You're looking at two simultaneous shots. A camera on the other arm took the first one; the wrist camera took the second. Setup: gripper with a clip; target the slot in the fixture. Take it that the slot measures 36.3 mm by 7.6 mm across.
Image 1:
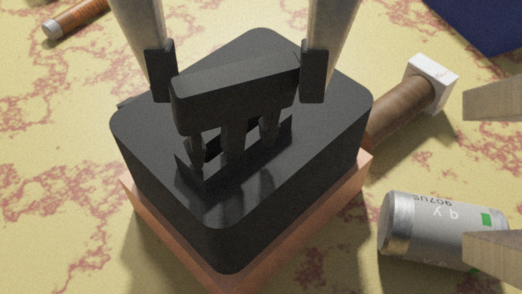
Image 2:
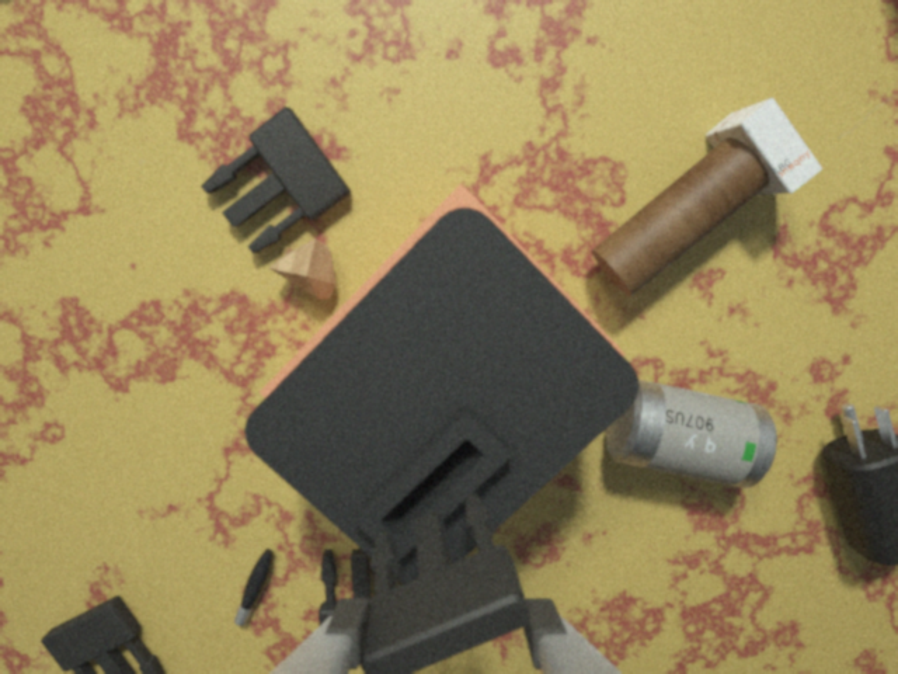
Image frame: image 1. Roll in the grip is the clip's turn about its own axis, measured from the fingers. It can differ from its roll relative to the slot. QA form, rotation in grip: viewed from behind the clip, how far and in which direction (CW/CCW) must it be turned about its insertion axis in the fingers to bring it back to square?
23° CW

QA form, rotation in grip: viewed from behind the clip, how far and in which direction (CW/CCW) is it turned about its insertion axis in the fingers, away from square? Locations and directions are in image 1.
23° CCW

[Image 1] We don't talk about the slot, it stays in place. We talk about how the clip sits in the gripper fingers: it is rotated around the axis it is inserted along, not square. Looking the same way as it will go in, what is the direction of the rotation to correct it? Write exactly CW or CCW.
CW

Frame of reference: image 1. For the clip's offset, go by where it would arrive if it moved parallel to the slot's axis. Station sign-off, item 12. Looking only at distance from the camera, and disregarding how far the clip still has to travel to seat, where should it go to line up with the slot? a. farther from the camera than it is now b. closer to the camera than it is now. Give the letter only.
a

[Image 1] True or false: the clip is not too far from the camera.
True

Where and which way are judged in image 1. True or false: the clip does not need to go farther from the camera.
False

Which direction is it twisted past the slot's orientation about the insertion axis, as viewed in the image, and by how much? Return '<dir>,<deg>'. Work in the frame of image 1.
clockwise,22

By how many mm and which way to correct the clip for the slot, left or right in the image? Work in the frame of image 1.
1.8 mm right

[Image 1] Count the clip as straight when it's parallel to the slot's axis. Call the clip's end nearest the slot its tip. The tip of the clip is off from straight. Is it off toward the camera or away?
away

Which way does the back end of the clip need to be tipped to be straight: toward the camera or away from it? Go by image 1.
The back end needs to be tipped away from the camera.

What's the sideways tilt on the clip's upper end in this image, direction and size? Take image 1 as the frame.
Right, 5°

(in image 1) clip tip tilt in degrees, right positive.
-5

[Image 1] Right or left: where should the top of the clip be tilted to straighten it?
left
